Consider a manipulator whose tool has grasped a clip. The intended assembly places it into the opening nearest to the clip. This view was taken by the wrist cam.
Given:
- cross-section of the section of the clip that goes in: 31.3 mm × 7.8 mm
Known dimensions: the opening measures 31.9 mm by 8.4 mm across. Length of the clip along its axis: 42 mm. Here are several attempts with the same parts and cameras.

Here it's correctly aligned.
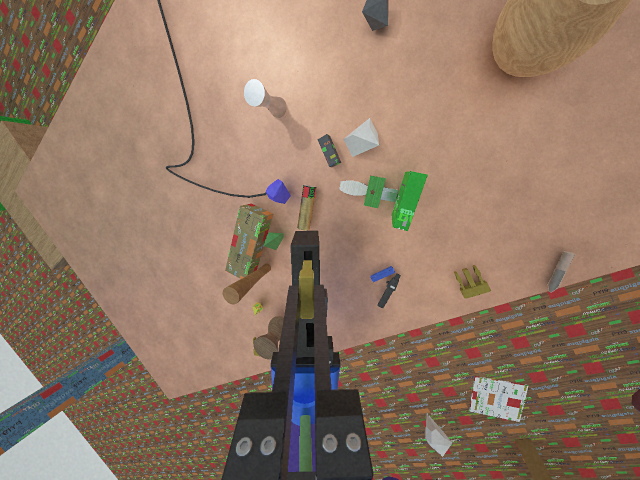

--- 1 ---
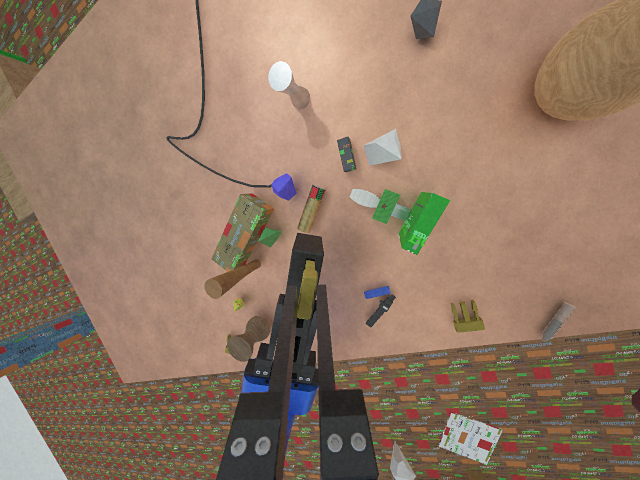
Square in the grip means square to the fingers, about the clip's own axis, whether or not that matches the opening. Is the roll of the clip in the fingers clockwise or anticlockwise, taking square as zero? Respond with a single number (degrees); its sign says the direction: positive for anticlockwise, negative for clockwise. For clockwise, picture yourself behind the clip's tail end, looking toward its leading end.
-11
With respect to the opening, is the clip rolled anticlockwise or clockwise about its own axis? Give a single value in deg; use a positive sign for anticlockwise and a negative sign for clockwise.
0
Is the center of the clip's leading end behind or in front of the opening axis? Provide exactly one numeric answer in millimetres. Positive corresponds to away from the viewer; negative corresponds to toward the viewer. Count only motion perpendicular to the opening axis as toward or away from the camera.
0.0
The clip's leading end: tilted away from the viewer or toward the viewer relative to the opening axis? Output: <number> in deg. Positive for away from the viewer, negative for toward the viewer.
0
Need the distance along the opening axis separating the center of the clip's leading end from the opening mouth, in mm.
0.6 mm

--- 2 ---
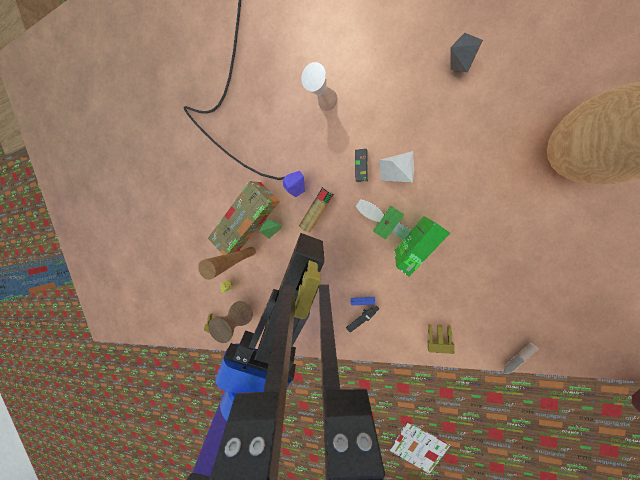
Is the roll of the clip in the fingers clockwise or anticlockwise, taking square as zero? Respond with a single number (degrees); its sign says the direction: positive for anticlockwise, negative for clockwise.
-21
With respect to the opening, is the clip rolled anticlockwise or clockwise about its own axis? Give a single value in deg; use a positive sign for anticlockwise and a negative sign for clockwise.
1
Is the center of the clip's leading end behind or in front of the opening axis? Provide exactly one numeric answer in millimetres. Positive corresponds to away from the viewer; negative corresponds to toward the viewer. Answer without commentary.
-6.2
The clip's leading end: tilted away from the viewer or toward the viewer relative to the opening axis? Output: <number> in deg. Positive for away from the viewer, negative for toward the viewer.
3
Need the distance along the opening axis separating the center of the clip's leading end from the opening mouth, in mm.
7.5 mm

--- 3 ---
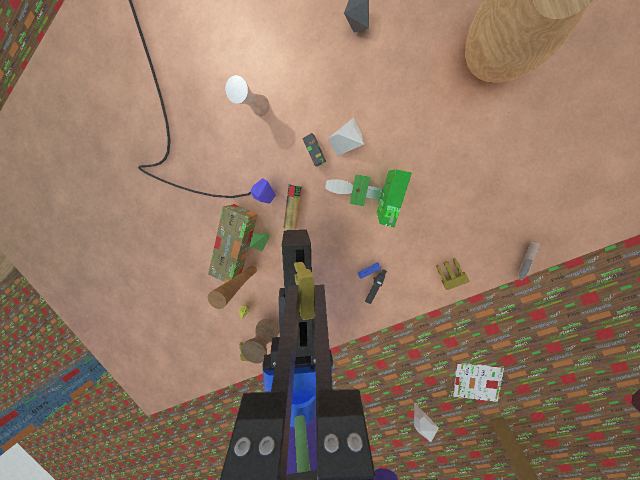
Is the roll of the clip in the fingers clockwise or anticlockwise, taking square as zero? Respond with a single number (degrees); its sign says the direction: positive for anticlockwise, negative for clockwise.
0
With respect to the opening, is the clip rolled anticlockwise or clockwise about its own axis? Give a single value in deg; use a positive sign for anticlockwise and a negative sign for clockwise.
0
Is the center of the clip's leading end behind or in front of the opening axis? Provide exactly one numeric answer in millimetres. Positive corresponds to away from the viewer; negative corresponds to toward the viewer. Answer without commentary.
2.9
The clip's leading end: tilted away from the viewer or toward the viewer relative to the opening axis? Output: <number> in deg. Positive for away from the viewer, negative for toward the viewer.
1
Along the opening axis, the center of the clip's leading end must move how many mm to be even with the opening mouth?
Unclear from this far: probably 18 to 41 mm. A closer look would help.
